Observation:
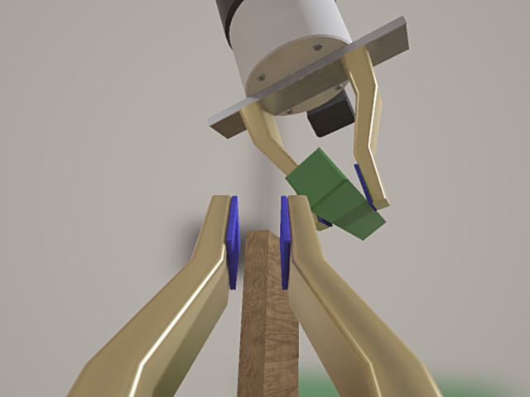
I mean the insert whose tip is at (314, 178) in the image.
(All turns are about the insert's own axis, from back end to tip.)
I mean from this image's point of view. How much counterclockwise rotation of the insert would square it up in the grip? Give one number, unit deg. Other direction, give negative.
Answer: -20
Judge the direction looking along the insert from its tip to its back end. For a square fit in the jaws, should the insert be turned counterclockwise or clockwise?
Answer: clockwise
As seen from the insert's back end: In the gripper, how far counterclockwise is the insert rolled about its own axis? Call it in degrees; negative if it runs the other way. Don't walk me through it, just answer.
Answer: -20
